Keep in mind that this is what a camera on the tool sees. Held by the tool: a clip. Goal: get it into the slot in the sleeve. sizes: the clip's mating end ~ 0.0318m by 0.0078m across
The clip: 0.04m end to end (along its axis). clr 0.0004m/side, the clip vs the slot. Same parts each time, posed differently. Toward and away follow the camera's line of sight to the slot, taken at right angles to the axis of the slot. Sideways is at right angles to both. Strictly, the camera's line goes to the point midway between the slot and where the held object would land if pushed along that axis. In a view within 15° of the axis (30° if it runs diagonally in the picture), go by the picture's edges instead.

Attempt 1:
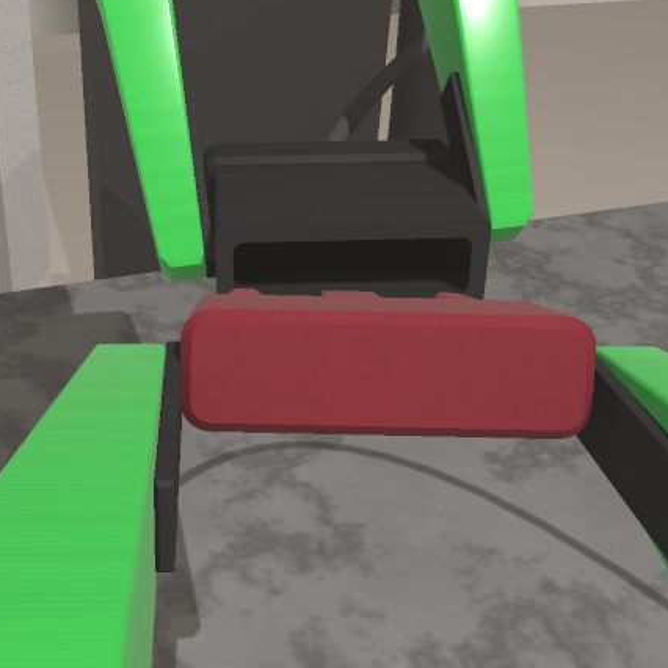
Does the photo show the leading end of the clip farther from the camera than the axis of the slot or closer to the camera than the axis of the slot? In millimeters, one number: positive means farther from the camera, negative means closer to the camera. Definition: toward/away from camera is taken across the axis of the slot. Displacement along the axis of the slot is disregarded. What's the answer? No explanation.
0.7

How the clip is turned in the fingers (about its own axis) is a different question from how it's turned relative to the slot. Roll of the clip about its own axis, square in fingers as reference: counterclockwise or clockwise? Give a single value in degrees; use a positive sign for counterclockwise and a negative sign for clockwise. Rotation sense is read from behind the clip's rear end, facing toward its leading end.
-1
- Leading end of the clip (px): (345, 321)
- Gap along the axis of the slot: 12.7 mm

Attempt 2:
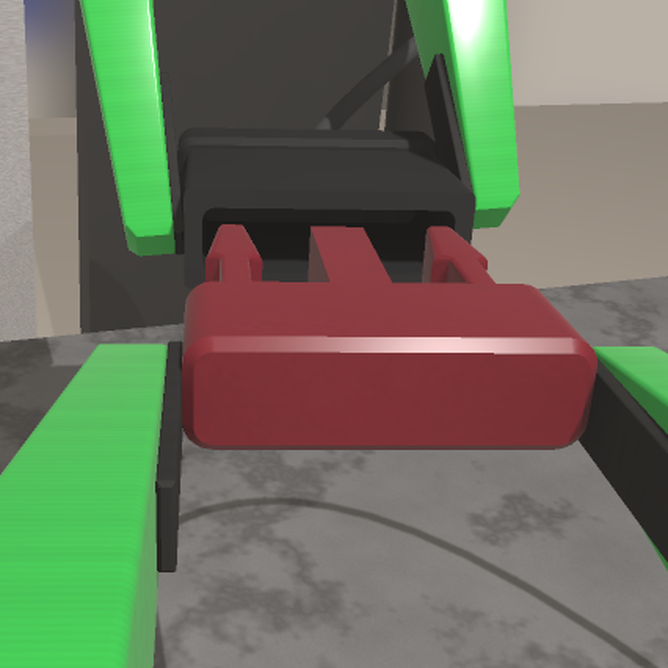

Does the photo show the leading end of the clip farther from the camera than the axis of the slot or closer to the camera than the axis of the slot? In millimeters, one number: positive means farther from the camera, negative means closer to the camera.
0.0

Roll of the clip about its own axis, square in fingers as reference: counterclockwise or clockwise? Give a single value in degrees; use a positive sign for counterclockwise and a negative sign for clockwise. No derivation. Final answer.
0

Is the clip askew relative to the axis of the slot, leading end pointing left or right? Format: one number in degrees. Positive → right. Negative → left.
0
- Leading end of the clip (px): (334, 256)
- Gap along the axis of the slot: 6.3 mm

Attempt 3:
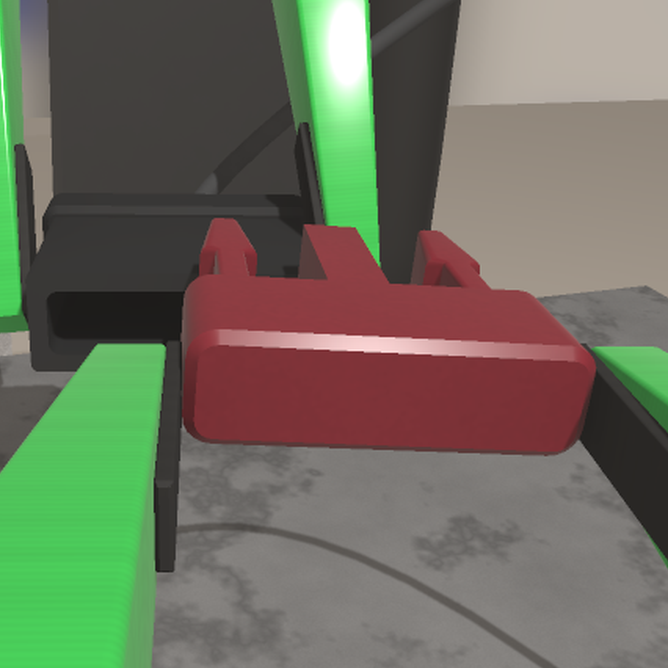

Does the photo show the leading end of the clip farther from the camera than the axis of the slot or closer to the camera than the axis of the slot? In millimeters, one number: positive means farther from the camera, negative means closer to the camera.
-5.8

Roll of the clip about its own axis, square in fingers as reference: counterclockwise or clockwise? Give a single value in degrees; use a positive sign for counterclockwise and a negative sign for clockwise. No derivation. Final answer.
-3

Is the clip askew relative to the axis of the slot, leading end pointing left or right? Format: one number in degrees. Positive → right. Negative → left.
-1
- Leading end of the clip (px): (325, 255)
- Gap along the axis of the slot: 0.4 mm

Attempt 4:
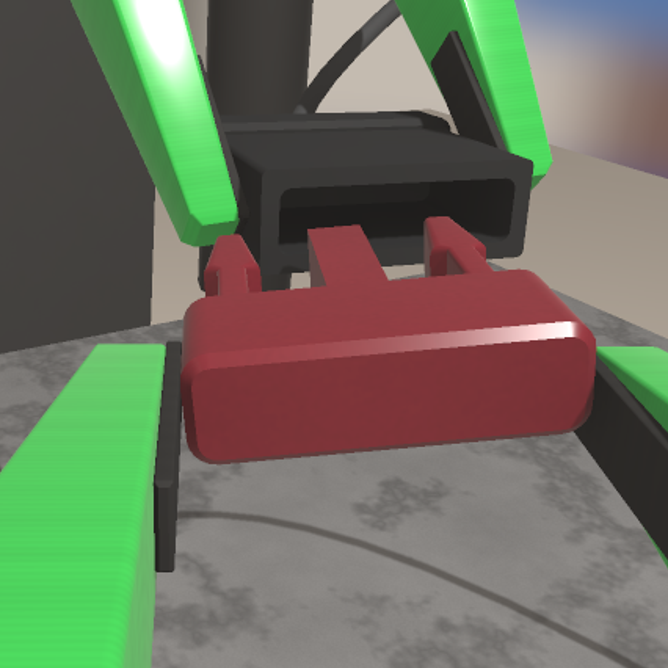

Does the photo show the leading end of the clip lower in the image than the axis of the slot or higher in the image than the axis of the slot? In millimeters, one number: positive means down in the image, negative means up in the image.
3.5

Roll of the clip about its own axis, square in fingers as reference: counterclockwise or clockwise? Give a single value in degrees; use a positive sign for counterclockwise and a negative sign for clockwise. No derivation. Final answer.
6

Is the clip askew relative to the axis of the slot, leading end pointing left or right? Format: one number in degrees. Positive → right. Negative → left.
14
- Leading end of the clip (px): (334, 256)
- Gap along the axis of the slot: 3.6 mm

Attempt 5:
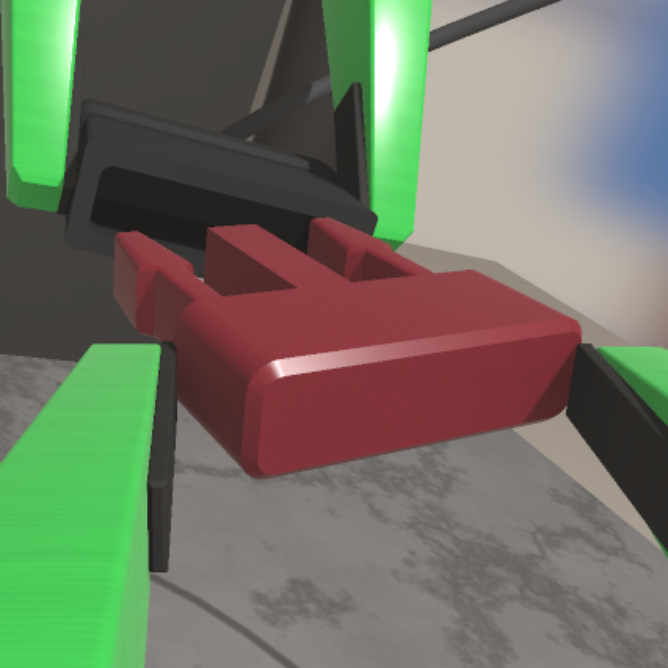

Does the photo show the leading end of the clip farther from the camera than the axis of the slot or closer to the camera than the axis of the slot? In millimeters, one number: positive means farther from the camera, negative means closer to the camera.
1.6

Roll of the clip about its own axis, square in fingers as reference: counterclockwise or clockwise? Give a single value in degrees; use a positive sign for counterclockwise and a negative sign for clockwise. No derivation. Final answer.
-3

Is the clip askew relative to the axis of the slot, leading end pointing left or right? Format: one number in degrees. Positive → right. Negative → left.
-13
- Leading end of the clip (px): (227, 256)
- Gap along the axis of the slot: 4.9 mm

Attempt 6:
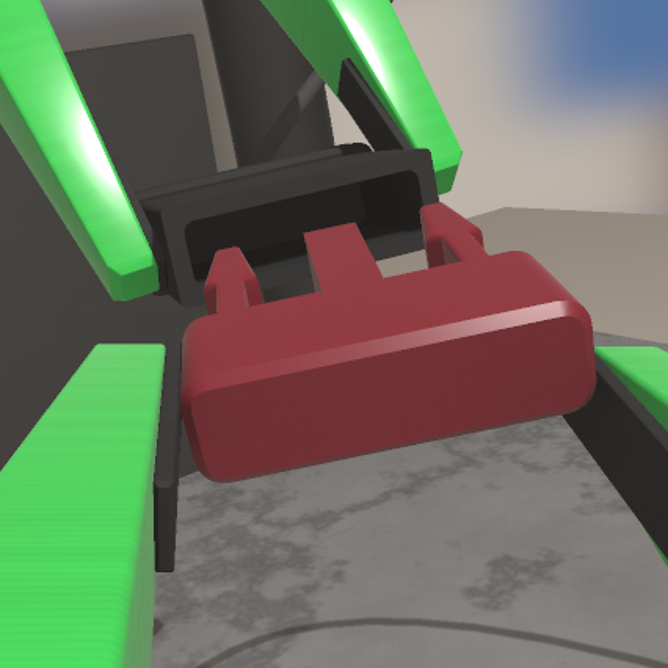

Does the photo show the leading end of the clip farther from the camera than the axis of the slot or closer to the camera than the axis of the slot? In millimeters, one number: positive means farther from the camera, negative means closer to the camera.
1.4

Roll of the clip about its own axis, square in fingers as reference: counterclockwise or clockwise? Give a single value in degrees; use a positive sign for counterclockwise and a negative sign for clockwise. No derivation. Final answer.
13

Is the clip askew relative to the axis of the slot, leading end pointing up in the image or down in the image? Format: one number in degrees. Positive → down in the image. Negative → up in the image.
-15
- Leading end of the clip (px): (334, 256)
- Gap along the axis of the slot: 9.0 mm

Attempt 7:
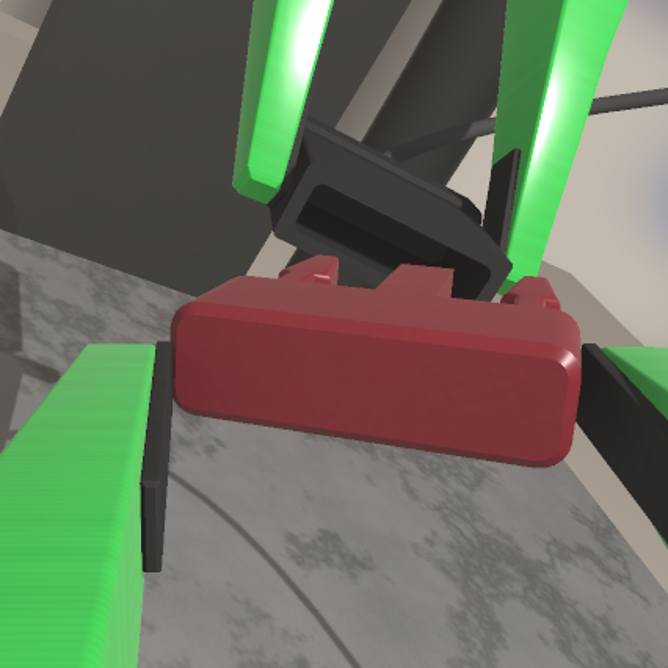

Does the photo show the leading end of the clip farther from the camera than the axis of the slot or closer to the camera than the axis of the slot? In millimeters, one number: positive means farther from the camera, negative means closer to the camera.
-6.0

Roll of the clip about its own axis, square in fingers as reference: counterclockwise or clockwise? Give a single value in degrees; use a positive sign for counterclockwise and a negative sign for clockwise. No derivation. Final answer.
-2

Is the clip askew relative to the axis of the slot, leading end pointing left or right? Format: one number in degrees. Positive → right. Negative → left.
12
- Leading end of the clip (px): (425, 296)
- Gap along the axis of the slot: 35.3 mm

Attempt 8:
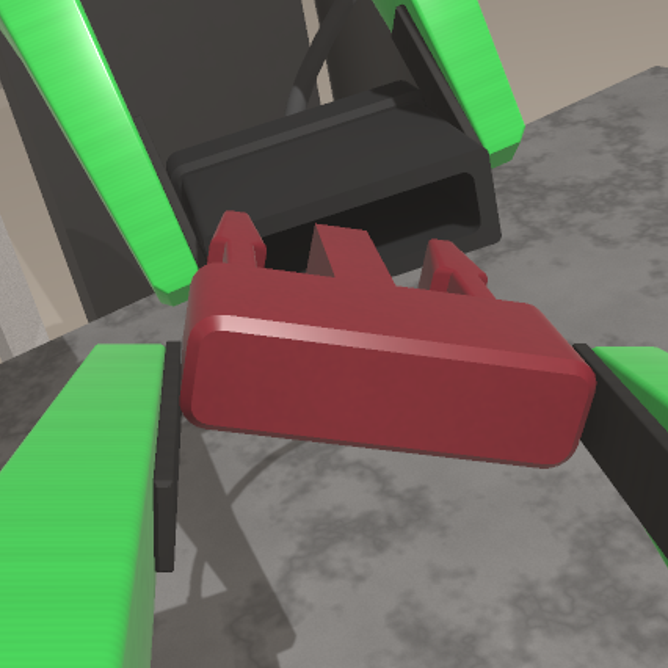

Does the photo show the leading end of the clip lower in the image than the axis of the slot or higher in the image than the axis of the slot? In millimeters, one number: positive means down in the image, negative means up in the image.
0.7

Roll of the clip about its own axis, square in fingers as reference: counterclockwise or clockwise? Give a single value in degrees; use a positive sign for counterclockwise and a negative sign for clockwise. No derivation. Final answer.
-7

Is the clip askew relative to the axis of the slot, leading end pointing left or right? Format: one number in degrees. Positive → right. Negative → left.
7
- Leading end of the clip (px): (334, 256)
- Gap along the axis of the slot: 3.6 mm
